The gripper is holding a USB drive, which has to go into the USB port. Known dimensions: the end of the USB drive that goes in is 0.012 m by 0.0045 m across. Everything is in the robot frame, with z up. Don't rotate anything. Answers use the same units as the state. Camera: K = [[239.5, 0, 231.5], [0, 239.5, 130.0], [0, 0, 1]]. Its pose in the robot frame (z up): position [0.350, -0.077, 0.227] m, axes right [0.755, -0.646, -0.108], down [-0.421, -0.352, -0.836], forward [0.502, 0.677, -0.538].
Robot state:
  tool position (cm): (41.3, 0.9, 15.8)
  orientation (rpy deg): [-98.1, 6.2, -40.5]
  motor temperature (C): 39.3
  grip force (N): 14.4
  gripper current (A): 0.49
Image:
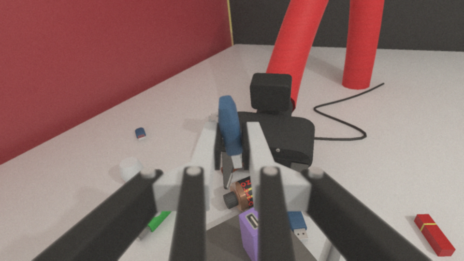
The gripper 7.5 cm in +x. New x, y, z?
(48.8, 0.9, 15.8)
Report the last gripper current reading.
0.49 A
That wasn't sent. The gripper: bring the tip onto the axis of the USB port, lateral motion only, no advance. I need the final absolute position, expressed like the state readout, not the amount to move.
(42.5, 1.5, 15.8)
